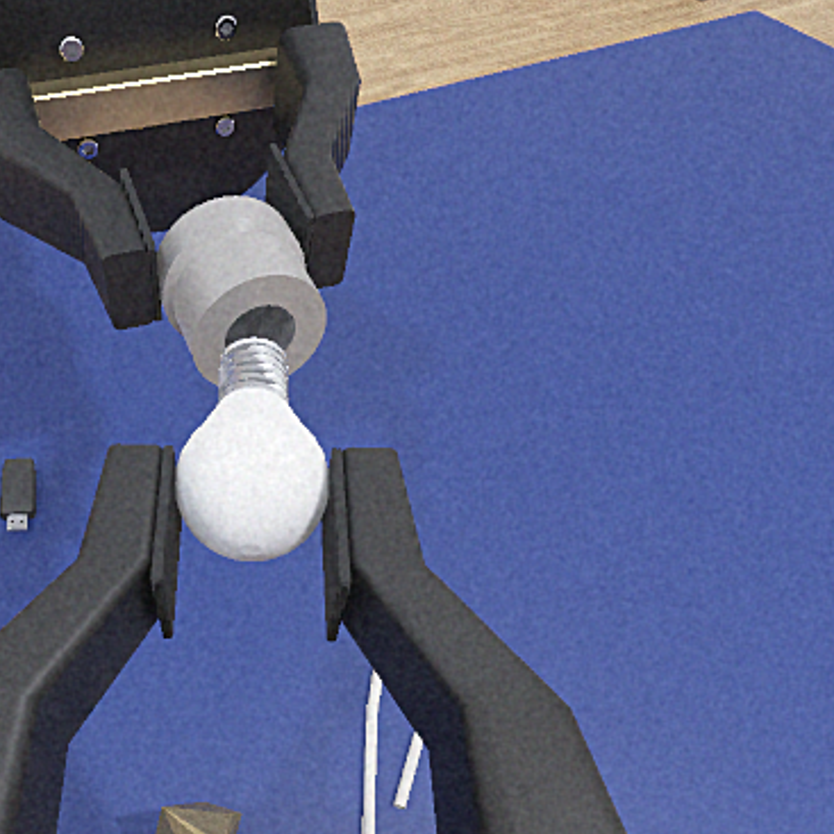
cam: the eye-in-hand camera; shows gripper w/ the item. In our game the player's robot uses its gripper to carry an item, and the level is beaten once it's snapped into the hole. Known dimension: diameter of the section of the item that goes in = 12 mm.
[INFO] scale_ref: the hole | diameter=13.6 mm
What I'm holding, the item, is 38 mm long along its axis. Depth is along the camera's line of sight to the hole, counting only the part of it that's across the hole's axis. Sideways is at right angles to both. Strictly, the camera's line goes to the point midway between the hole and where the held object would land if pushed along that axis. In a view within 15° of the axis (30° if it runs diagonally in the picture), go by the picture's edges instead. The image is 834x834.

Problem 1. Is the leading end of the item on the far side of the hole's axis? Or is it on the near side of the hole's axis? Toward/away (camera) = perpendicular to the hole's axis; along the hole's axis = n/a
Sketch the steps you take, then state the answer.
Leading end at [253, 361], hole at [260, 336]
Gap along the axis ≈ 7.5 mm
Pushed straight in, it lands at [240, 334]
Its miss has a component of 11.4 px to the near side
Scale that way ≈ 4.11 px/mm
Offset = 11.4 / 4.11 = 2.8 mm
=> near side
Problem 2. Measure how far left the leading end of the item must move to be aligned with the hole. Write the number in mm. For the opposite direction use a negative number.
-3.0
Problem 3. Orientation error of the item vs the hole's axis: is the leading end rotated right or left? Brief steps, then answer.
Leading end at [253, 361]
30 mm back along its center line: [251, 504]
If it were straight, that would be at [317, 492]
The difference has a component of 63.6 px left
At about 6.63 px/mm, that's 63.6 / 6.63 = 9.6 mm
Its tail end leans asin(9.6 / 30) = 19° that way, so its leading end points right
=> right
